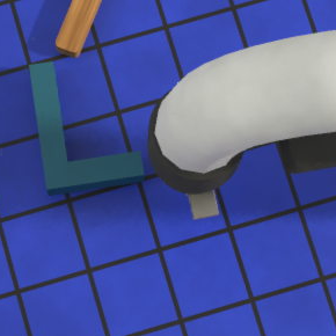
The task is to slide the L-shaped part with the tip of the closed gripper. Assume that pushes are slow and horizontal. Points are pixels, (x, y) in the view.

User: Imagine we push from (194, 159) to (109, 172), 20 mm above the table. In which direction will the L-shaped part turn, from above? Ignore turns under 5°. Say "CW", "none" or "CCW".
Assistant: CW
